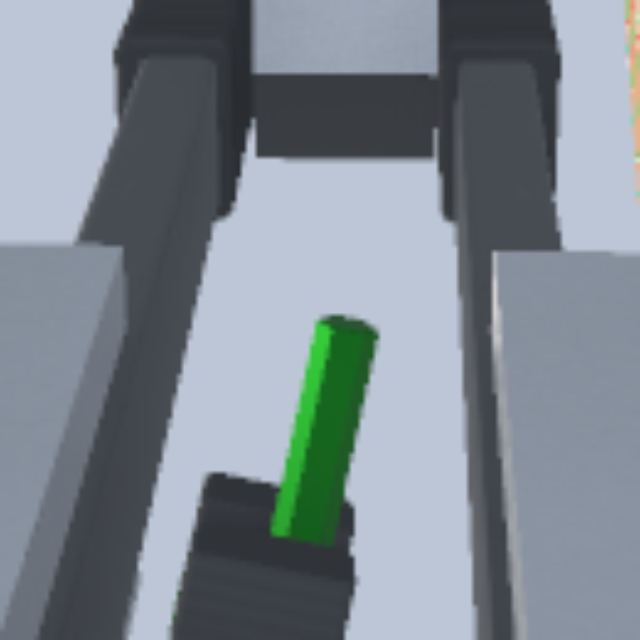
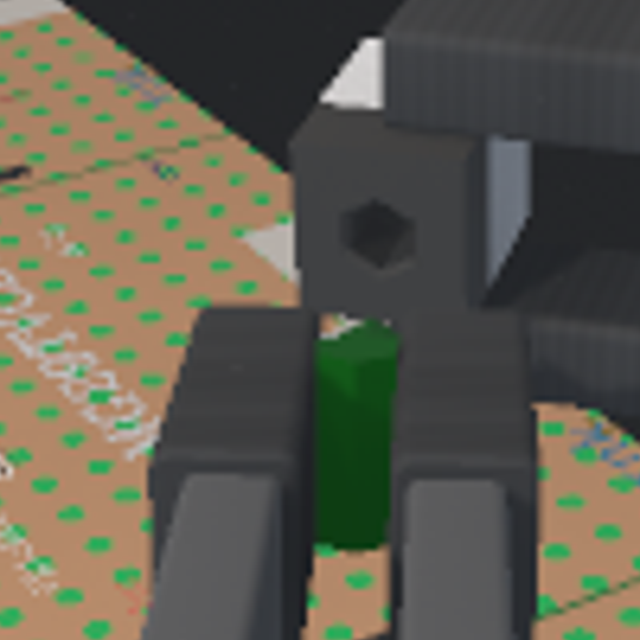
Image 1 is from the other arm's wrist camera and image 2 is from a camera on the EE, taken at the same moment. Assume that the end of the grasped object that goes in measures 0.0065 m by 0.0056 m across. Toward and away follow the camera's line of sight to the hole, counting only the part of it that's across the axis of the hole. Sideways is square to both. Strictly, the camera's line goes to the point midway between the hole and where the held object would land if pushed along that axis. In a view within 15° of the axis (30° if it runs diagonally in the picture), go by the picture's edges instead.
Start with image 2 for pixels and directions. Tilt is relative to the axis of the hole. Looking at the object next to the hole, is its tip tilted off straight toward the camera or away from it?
Its tip is tilted off away from the camera.

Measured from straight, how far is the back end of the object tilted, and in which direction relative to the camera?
18°, toward the camera

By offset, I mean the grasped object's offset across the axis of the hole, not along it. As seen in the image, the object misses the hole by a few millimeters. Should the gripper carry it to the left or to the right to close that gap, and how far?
To the left, 4.5 mm

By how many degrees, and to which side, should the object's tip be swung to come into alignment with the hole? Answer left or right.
7 degrees, right
